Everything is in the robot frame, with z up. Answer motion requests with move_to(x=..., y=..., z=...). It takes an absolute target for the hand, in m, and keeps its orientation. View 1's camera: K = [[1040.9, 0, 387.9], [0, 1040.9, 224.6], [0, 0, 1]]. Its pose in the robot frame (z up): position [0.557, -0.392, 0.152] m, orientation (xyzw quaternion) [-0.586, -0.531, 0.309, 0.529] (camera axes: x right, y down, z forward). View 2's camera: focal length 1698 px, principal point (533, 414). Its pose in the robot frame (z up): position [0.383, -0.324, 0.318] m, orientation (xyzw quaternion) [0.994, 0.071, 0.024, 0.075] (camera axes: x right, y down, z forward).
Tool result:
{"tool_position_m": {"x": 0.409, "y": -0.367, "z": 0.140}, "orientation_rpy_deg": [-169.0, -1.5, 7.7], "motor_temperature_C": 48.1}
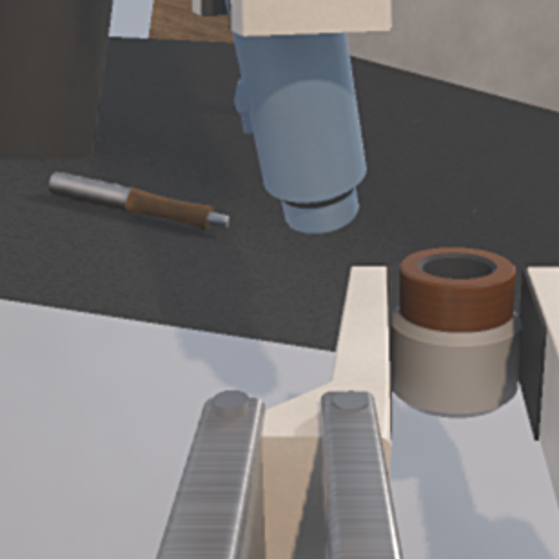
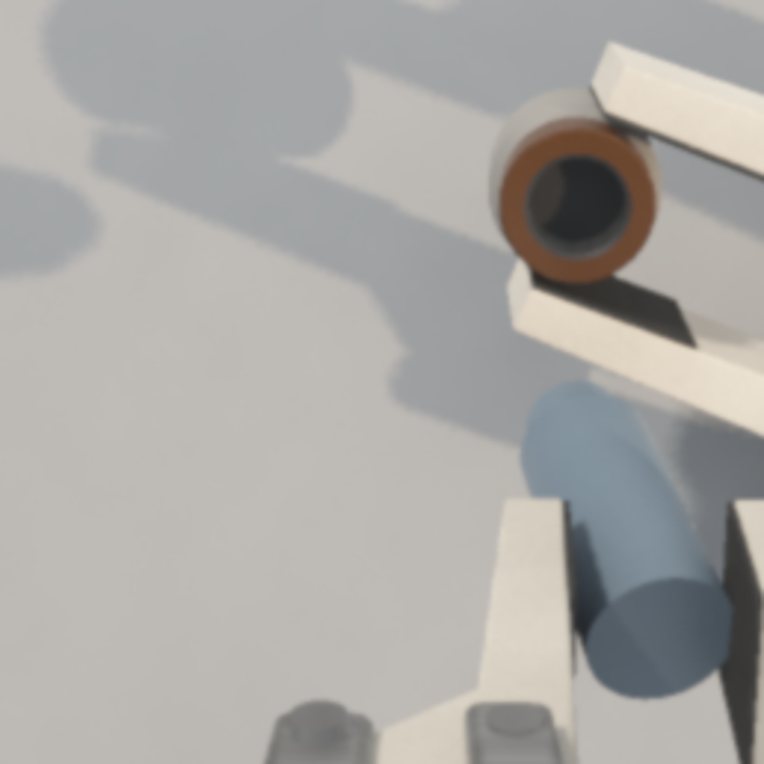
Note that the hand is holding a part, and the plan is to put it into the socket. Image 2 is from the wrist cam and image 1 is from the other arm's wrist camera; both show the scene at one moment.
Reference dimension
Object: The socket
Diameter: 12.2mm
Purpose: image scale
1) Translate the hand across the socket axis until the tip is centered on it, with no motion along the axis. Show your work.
Now at {"x": 0.409, "y": -0.367, "z": 0.140}
Move by {"x": -0.003, "y": 0.024, "z": 0.005}
x: 0.409 - 0.003 = 0.406
y: -0.367 + 0.024 = -0.343
z: 0.140 + 0.005 = 0.145
=> move_to(x=0.406, y=-0.343, z=0.145)

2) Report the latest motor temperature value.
48.1 C
